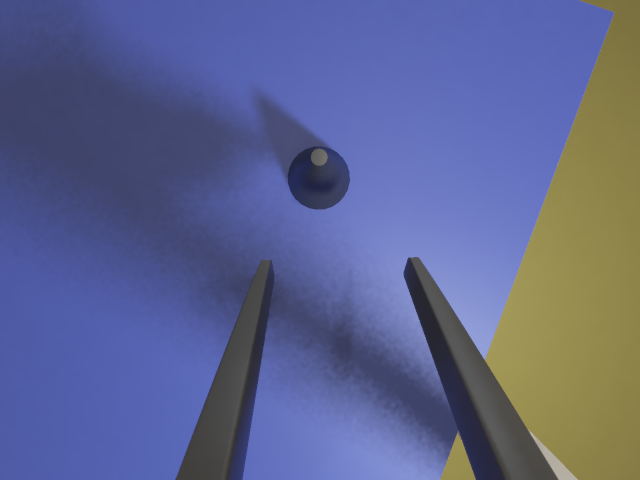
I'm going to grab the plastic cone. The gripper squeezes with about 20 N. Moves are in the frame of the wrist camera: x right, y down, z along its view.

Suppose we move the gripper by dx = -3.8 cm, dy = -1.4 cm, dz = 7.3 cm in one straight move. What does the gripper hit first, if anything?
Nothing

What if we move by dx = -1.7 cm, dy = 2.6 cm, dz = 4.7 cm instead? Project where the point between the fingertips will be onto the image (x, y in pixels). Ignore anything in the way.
(309, 296)

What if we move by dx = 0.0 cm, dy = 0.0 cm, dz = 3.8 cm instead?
(334, 260)

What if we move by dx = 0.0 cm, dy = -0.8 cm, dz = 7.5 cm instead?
(331, 246)

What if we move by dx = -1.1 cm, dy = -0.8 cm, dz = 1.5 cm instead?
(316, 248)

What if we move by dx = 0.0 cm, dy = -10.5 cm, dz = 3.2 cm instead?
(335, 92)

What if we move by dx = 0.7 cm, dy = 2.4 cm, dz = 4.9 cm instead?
(344, 293)
